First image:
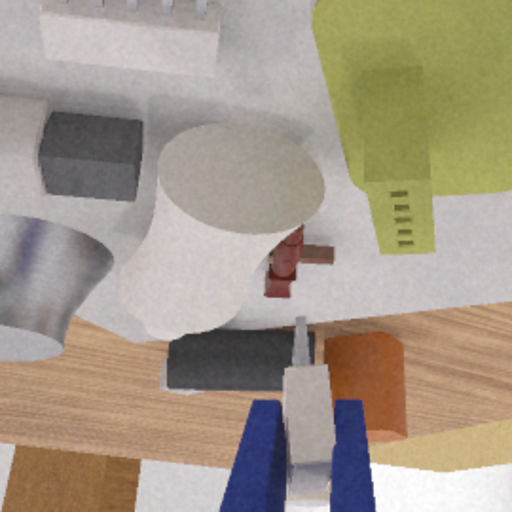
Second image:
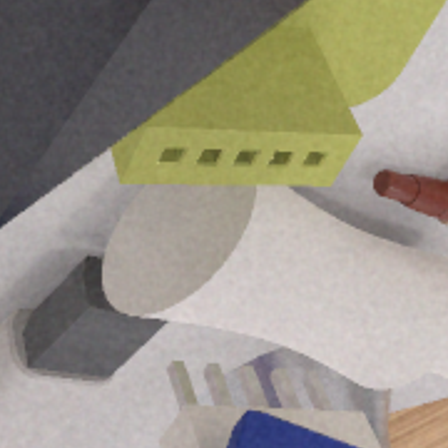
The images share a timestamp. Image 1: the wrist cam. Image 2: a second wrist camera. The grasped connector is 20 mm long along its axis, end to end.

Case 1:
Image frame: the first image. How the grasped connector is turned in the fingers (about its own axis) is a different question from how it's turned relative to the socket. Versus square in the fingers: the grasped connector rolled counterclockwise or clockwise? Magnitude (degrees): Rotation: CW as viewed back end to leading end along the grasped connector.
6° clockwise

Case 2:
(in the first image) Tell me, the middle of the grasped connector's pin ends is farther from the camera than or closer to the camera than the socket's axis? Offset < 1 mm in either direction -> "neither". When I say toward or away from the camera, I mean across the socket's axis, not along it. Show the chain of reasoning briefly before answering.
The first image: leading end at (298, 339), socket at (403, 221)
The second image: leading end at (244, 369), socket at (246, 158)
Let g be the gap along the axis, d the offset away from the first image's camera, and s the offset to the right in the first image
s ≈ -17.2 mm
In the first image it looks 17.8 mm out along the axis: 0.92 g + 0.39 d + 0.03 s = 17.8
In the second image it looks -9.4 mm across the axis (right is positive): 0.74 d + 0.67 s = -9.4
Solving: g = 18.7 mm, d = 2.9 mm
Answer: farther

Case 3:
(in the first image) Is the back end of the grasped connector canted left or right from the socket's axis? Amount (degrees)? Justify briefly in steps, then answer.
Leading end at (298, 339)
20 mm back along its center line: (310, 480)
If it were straight, that would be at (293, 482)
The difference has a component of 17.1 px right
At about 6.96 px/mm, that's 17.1 / 6.96 = 2.5 mm
Its back end leans asin(2.5 / 20) = 7° that way, so its leading end points left
Answer: 7° right

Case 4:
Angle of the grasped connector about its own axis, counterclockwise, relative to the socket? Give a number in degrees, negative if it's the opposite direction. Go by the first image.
-11
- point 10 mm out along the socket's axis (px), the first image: (405, 279)
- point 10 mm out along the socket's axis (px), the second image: (270, 222)
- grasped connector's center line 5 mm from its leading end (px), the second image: (258, 404)
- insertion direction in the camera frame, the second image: [-0.33, -0.64, 0.69]
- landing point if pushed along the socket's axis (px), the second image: (204, 245)
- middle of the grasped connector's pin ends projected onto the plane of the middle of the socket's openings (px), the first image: (302, 227)
